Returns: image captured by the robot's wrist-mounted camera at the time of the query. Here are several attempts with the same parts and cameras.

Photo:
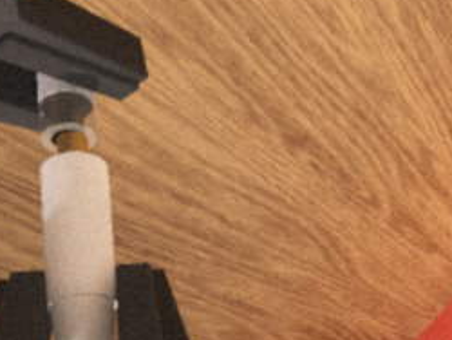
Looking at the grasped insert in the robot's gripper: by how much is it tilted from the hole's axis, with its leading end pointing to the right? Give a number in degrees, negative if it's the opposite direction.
0
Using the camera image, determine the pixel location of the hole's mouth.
(68, 139)
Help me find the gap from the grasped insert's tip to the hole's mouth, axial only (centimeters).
0.78

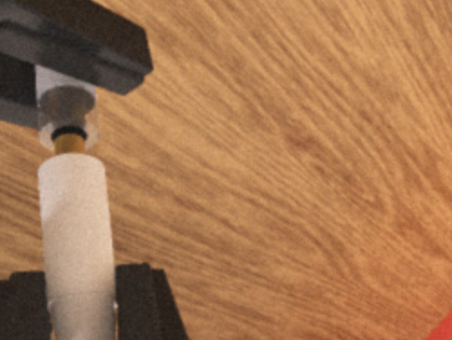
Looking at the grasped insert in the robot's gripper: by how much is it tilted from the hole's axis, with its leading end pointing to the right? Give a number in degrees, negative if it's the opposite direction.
-1
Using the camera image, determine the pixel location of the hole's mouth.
(69, 136)
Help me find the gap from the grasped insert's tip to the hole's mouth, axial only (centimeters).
0.26

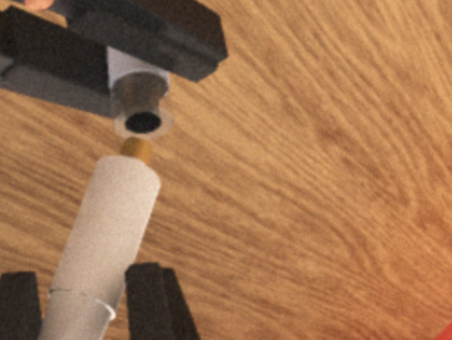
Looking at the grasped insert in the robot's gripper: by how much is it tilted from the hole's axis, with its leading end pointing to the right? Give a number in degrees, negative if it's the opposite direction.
22
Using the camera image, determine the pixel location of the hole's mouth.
(143, 123)
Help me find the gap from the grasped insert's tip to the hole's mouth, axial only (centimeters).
0.51

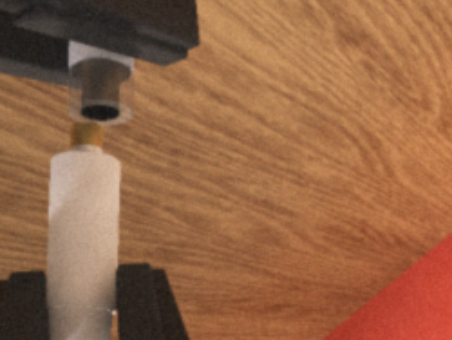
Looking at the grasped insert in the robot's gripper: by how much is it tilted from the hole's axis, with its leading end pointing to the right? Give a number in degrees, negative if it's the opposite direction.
0
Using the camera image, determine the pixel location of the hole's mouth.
(100, 113)
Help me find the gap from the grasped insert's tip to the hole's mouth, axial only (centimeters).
0.17

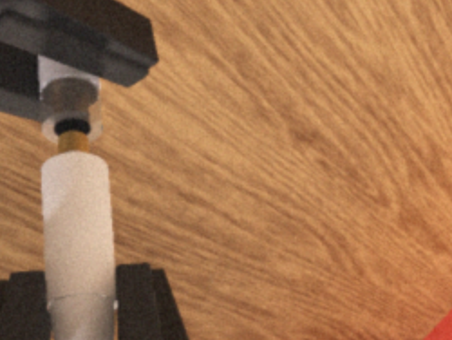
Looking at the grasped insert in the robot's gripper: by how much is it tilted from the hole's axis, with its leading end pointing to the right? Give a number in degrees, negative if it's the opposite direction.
0
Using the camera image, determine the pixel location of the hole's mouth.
(72, 128)
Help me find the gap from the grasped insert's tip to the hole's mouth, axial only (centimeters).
0.24
